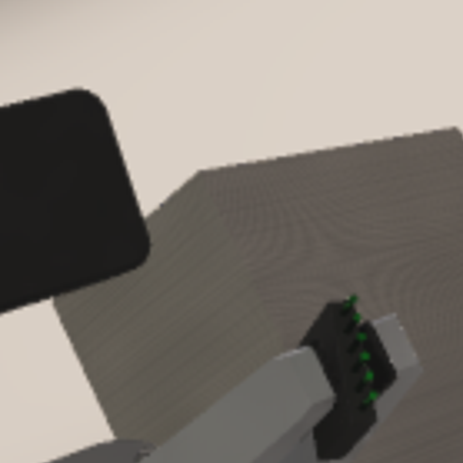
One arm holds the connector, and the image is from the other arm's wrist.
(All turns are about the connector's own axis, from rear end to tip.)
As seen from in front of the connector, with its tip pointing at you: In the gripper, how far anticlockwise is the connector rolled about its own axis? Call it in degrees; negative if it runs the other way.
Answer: -15

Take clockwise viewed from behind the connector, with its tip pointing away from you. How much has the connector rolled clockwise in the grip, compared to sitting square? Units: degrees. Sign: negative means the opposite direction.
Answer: -15
